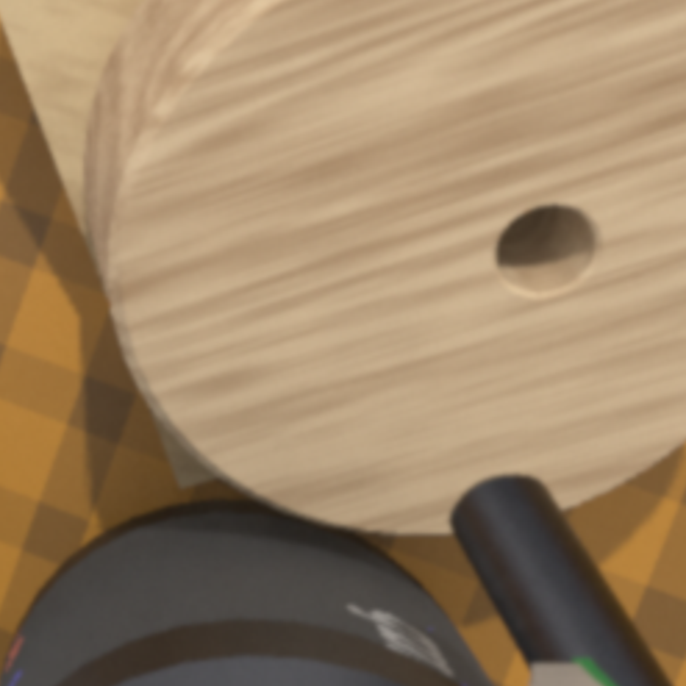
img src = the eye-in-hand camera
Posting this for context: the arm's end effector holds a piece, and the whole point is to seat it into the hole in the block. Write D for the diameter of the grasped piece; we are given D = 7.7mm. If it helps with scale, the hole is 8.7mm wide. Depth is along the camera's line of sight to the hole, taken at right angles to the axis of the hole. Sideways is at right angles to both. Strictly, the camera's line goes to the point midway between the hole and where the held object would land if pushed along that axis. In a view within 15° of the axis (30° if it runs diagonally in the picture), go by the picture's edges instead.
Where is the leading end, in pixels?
(494, 501)

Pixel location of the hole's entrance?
(547, 251)

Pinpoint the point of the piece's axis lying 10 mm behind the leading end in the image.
(556, 605)

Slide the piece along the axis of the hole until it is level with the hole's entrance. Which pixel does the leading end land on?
(395, 333)

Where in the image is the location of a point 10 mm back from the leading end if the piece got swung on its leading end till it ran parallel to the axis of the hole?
(542, 582)

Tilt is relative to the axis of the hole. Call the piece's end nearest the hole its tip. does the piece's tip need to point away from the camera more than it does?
yes

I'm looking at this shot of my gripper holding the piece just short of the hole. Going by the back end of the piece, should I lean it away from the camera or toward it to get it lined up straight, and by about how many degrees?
Toward the camera, 15°

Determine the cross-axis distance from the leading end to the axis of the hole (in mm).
15 mm
